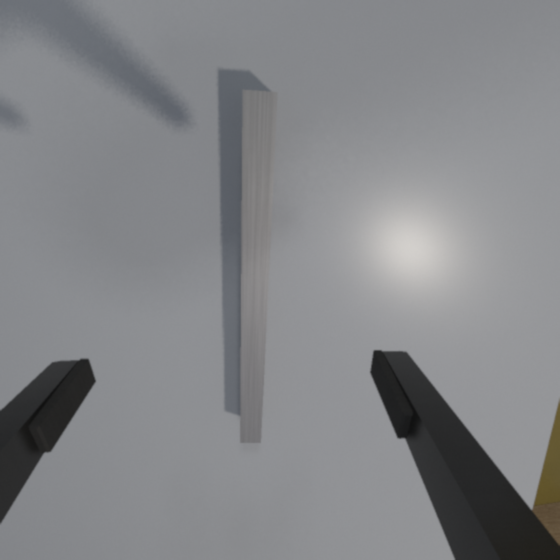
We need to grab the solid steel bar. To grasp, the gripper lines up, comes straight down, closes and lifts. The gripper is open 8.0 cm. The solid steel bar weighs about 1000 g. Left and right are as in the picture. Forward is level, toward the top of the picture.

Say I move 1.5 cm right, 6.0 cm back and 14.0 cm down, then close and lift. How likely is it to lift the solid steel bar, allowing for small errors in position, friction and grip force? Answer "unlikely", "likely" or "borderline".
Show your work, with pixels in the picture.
Open fingertips: (221, 303) and (327, 301)
Their height above the table: 0.8 cm
Way in: clear.
The fingers overlap it by 2.0 cm from their tips.
Width at the pads: 1.7 cm
Once gripped, the pads press on it head-on.
Weight: about 1000 g
Center of mass: (254, 301), 0.4 cm horizontally from the middle of where it's gripped
The pads can hold that.
Answer: likely
